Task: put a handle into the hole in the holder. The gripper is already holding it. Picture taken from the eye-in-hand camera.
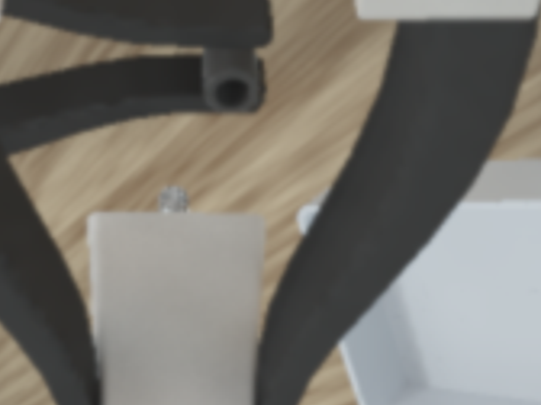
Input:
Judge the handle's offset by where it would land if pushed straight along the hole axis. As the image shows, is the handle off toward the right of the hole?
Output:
No
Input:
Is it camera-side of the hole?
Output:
No.
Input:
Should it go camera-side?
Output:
Yes.
